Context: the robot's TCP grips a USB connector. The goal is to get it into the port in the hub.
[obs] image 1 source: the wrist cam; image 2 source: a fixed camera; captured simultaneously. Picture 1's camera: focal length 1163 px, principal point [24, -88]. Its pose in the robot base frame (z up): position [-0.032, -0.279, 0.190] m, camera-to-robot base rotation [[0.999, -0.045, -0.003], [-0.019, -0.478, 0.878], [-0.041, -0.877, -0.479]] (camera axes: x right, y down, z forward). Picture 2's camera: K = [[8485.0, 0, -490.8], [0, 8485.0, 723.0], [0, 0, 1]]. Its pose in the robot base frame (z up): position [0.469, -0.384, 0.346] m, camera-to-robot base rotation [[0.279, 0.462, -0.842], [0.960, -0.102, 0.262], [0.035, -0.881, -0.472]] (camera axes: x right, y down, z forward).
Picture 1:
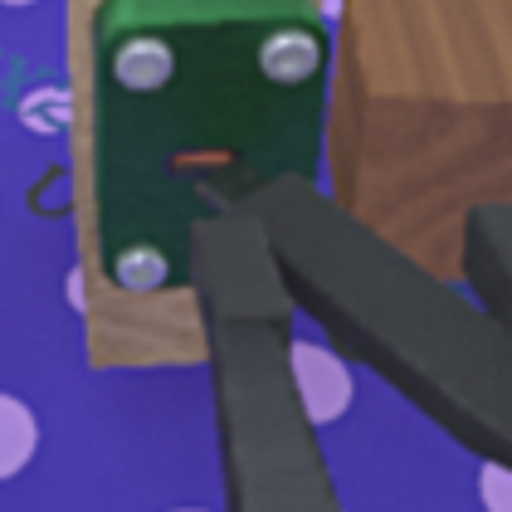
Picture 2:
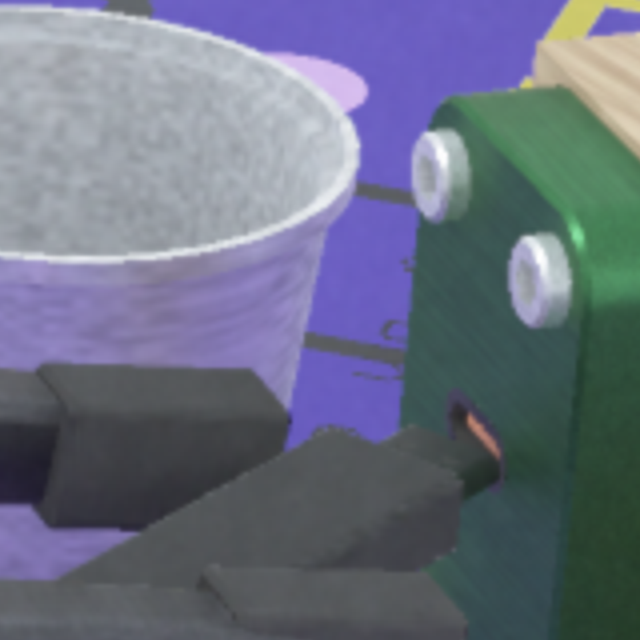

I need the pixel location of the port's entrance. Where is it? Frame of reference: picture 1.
[204, 162]
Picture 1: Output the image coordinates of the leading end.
[218, 175]
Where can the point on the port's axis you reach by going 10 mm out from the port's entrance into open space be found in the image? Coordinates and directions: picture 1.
[218, 219]
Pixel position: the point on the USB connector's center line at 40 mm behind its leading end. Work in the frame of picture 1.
[495, 394]
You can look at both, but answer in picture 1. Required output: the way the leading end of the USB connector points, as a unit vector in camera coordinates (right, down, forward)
[-0.57, -0.38, 0.73]
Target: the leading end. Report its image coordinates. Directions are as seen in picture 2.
[452, 454]
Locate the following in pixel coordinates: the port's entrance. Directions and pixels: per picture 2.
[475, 440]
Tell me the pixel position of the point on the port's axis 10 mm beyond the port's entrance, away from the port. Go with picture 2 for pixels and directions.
[340, 454]
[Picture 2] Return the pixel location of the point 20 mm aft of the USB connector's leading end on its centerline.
[281, 550]
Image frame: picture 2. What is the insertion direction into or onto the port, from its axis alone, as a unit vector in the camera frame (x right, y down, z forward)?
[0.96, -0.11, 0.27]
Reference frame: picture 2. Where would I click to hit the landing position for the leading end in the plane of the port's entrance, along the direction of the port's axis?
[483, 450]
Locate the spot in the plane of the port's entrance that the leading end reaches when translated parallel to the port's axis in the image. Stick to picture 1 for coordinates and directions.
[215, 163]
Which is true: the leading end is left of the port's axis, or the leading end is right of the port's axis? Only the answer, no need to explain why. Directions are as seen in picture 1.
Right
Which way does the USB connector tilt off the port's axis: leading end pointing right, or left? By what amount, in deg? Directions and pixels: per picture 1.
Left, 31.7°
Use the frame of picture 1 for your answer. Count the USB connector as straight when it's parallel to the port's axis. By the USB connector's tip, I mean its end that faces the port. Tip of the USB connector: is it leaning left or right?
Left.
